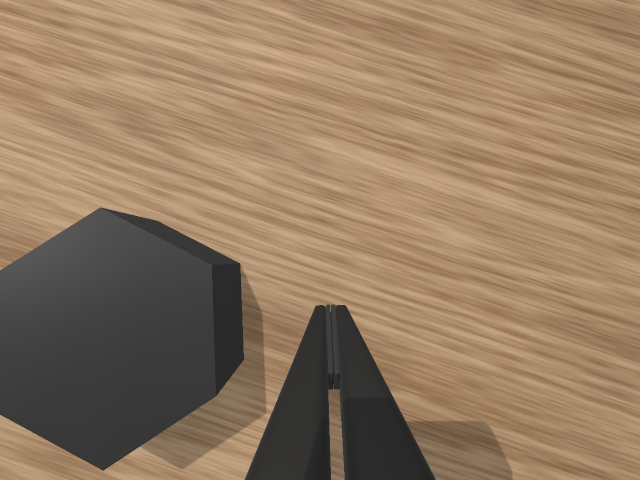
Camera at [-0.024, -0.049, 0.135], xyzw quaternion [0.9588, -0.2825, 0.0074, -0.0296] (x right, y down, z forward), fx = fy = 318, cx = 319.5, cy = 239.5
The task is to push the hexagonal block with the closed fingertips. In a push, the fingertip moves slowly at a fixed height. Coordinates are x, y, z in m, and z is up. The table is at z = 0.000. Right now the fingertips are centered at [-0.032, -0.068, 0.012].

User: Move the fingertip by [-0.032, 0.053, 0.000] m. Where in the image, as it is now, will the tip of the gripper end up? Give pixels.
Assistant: [187, 240]

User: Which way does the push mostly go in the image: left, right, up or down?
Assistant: left

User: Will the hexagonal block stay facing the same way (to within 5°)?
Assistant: No

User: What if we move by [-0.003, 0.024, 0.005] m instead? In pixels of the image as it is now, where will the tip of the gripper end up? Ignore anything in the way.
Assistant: [288, 265]

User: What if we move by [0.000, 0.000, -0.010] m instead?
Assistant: [329, 308]

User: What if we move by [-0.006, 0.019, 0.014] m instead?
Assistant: [287, 280]

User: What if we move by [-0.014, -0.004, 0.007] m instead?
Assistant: [304, 347]
